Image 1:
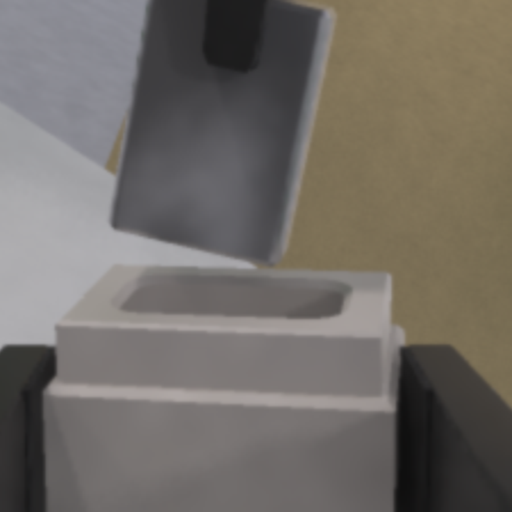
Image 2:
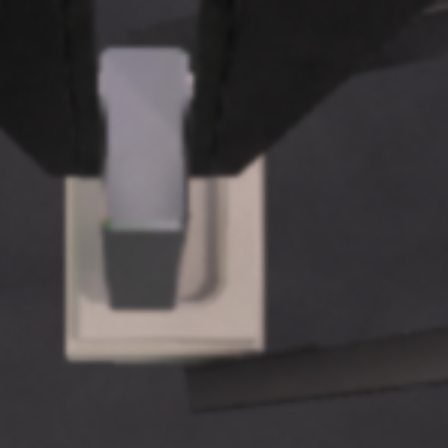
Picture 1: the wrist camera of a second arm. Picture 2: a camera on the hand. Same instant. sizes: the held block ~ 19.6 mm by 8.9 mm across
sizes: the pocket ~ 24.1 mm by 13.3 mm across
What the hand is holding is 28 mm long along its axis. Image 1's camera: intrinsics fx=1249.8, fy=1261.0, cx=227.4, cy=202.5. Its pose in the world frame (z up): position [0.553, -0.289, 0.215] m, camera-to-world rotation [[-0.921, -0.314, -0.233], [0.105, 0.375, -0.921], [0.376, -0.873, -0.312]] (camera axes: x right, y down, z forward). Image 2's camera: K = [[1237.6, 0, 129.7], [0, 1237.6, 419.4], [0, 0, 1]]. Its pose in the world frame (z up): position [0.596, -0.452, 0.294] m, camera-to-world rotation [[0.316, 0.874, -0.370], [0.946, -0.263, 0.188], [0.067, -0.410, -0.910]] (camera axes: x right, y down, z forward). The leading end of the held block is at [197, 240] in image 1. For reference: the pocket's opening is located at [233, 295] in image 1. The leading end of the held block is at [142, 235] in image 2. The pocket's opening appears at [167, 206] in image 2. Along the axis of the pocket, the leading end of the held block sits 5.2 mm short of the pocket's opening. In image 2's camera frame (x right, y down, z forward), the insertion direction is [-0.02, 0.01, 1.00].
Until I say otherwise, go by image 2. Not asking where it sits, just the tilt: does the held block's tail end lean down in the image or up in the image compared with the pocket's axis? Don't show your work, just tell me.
up
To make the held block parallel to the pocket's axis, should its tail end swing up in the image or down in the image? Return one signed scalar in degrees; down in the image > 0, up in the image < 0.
12
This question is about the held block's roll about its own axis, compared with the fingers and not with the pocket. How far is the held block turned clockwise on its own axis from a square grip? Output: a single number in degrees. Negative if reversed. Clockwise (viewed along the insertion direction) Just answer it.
0
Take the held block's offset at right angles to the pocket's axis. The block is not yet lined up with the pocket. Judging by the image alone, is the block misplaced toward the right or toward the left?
Toward the left
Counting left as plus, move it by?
-3 mm
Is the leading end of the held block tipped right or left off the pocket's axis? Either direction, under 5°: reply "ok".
ok
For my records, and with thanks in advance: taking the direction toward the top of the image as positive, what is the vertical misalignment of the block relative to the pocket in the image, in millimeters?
-4 mm
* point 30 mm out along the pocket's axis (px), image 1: [228, 17]
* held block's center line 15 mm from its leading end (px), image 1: [223, 109]
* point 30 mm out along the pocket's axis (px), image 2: [181, 153]
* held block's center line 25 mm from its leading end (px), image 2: [144, 146]
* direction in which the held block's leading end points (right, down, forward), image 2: [0.00, 0.21, 0.98]
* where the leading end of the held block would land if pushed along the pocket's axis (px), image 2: [141, 241]
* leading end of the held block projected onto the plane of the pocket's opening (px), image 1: [198, 285]
